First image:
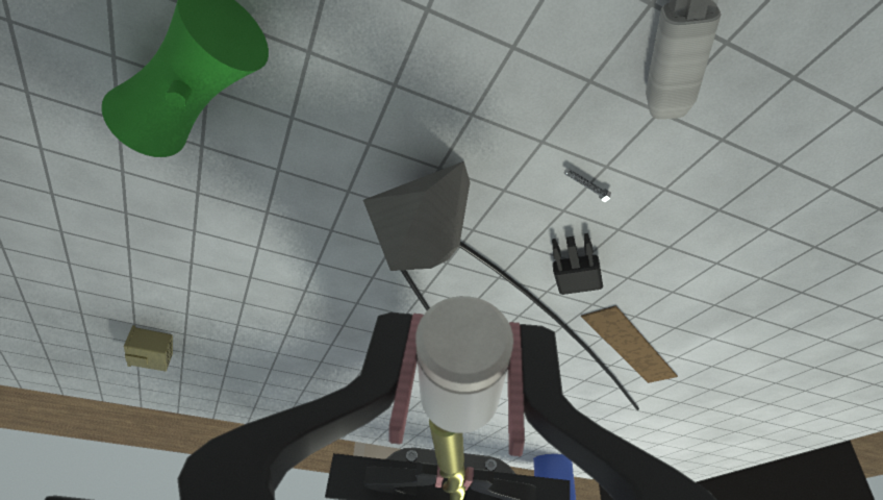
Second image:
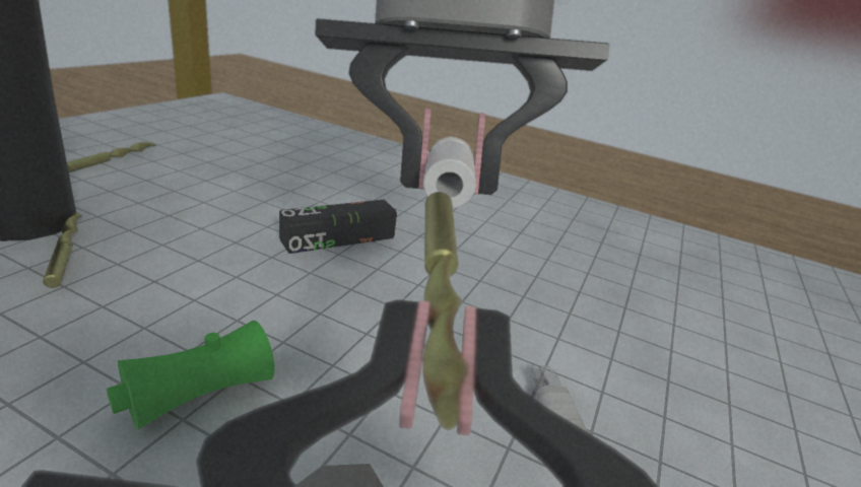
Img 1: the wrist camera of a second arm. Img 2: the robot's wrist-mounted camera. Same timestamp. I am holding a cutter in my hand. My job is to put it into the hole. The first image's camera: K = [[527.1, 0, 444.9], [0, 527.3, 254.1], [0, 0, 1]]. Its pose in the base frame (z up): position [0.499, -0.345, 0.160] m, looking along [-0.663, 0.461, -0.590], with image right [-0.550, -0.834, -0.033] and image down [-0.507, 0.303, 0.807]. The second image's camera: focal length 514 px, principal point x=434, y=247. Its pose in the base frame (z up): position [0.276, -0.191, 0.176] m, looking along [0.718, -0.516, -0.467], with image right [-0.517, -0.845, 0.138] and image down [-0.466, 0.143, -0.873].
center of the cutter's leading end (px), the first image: x=445, y=418
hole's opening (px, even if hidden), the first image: x=459, y=393
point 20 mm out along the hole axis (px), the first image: x=457, y=424
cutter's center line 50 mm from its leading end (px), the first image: x=452, y=470
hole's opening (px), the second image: x=449, y=184
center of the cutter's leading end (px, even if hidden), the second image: x=438, y=203
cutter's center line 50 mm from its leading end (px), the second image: x=442, y=295
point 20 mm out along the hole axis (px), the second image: x=448, y=208
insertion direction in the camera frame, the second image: [0.04, -0.47, 0.88]
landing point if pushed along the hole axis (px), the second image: x=440, y=183
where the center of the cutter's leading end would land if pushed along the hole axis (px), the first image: x=445, y=393
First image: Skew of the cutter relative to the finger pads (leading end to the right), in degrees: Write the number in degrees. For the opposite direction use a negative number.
-5
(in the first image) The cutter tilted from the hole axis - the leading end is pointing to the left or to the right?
left
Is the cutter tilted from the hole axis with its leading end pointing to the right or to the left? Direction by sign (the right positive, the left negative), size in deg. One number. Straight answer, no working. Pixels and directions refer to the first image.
-3
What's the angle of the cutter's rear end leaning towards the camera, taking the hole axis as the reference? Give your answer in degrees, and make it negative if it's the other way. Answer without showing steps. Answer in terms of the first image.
0
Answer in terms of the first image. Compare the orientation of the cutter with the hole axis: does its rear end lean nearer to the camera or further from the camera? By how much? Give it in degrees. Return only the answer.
0°
